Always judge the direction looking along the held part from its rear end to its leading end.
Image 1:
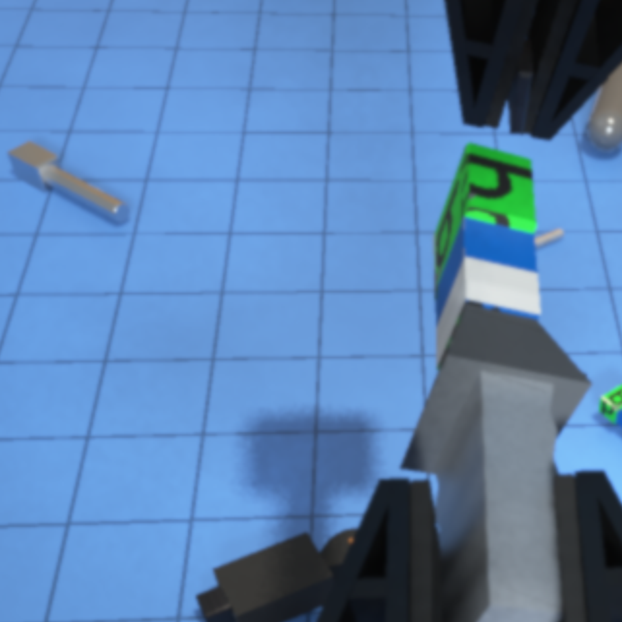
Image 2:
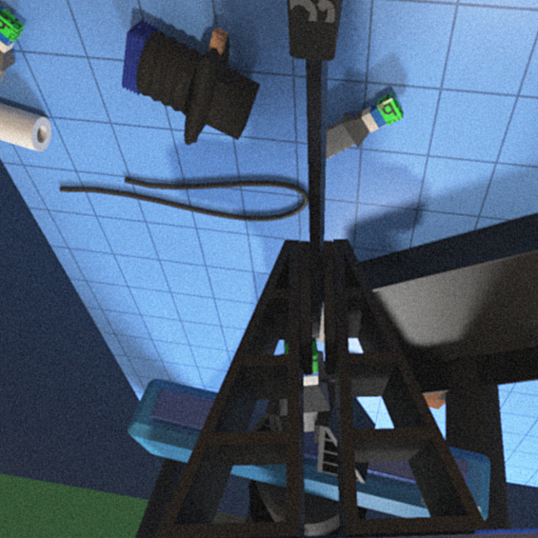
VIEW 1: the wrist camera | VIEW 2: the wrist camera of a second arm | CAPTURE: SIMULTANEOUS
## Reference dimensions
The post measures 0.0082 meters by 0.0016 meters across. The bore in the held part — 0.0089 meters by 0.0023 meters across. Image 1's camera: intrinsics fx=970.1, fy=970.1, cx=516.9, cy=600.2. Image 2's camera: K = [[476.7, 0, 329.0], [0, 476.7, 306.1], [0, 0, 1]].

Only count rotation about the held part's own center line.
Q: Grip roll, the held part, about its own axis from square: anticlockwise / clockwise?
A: Clockwise
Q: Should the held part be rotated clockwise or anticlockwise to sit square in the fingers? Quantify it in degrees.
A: Anticlockwise, 20°
